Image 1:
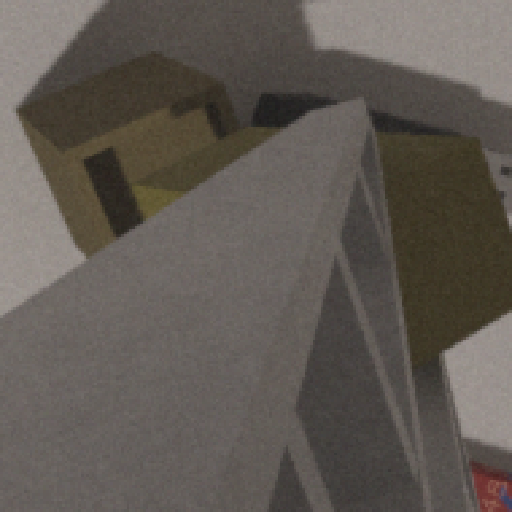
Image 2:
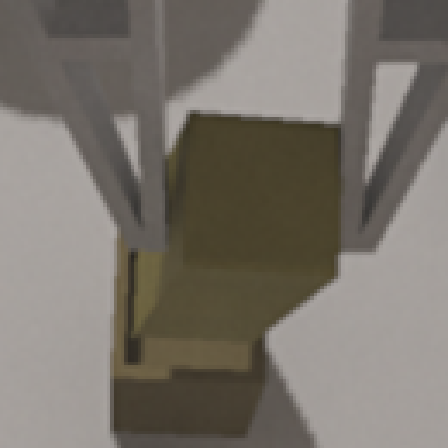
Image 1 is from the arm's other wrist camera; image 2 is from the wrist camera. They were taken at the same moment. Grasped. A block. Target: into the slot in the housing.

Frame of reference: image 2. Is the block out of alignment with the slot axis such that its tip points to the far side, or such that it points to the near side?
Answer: far side

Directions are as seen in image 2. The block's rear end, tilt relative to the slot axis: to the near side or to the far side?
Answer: near side

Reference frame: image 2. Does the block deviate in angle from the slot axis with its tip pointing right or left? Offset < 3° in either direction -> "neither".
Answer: left

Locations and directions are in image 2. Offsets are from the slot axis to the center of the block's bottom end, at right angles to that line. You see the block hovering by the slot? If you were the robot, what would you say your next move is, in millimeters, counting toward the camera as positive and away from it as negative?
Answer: -1 mm

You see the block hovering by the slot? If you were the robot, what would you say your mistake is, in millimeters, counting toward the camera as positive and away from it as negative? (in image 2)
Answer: +1 mm
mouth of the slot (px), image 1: [176, 195]
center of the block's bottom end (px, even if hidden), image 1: [213, 215]
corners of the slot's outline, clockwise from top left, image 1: [81, 159], [215, 100], [264, 228], [137, 288]
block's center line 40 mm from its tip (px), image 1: [402, 251]
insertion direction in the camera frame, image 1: [-0.39, -0.23, 0.89]
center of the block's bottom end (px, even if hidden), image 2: [195, 281]
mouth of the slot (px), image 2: [190, 305]
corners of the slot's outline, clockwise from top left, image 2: [128, 242], [255, 248], [253, 370], [123, 365]
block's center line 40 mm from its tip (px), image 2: [253, 207]
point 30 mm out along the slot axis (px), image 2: [203, 221]
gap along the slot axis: 12 mm
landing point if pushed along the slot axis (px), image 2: [190, 311]
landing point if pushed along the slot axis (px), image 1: [182, 192]
